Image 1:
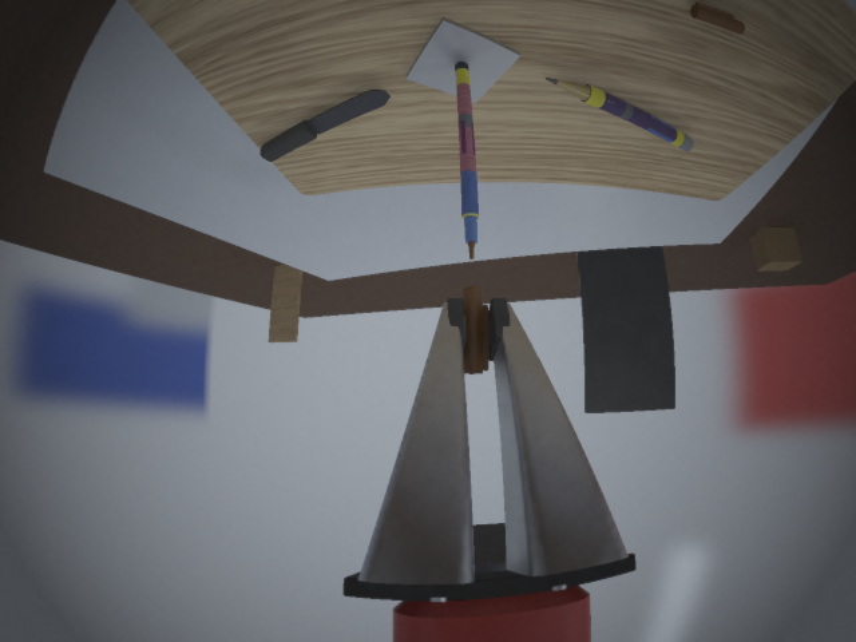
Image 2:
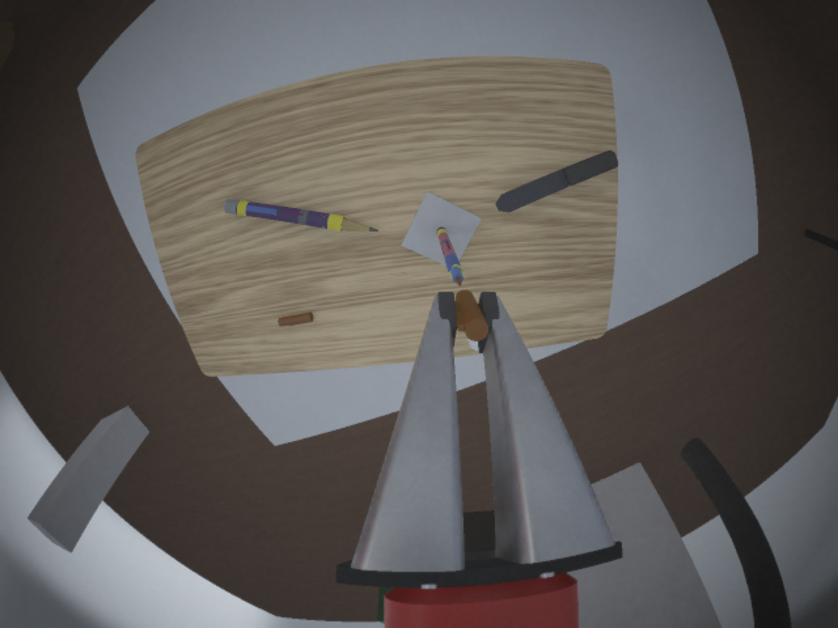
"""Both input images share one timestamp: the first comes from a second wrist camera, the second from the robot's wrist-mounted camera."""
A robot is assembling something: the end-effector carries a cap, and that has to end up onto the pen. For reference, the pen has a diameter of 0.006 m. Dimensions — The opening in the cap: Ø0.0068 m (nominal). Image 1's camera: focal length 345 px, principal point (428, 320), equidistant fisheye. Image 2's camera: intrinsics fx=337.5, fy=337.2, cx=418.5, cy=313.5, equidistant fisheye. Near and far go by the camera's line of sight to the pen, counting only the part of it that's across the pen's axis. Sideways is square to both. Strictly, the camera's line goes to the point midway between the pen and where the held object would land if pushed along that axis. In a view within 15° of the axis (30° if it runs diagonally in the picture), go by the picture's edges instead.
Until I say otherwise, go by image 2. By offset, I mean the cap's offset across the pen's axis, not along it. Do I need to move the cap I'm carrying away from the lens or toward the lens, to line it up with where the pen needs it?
I need to move it toward the lens.

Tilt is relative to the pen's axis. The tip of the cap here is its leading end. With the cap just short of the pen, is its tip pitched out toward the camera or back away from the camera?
Back away from the camera

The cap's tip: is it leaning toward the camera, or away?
away
